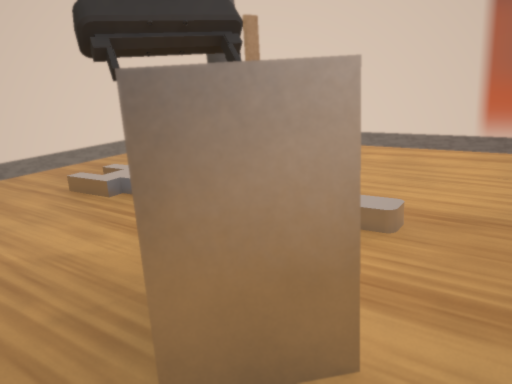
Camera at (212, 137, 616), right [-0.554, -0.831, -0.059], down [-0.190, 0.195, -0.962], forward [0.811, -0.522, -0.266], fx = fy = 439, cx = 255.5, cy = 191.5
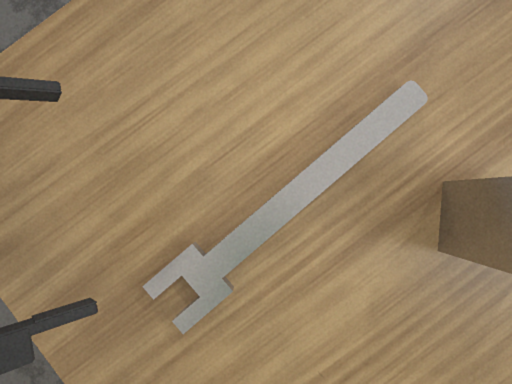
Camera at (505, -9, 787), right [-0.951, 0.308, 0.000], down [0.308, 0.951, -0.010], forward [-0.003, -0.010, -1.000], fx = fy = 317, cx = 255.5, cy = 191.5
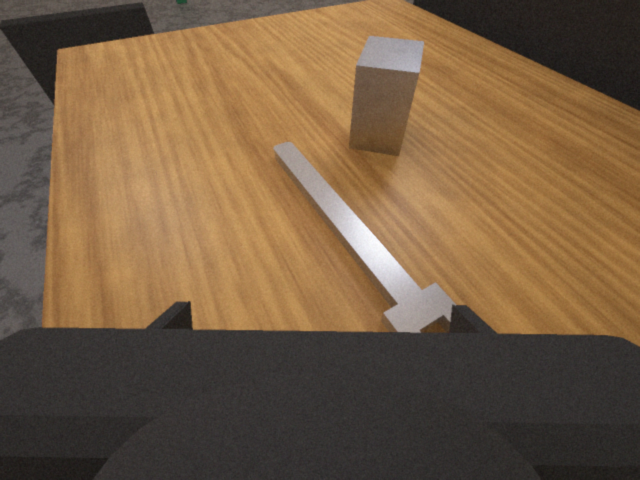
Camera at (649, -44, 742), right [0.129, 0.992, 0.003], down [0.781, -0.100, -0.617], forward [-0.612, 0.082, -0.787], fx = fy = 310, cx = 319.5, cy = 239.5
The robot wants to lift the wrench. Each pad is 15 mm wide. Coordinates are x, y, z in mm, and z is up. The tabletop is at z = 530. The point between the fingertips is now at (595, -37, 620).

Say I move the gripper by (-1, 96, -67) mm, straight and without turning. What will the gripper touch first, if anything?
Nothing
